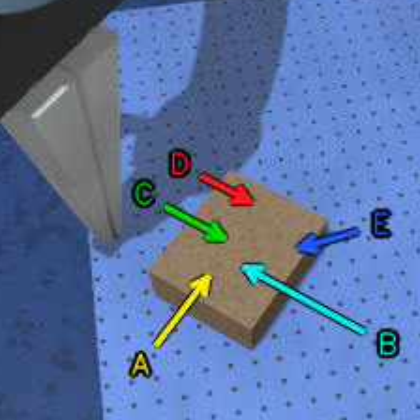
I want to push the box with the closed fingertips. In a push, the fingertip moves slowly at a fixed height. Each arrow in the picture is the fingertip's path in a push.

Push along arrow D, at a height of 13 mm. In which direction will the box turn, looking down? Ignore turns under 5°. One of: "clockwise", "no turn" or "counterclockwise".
clockwise
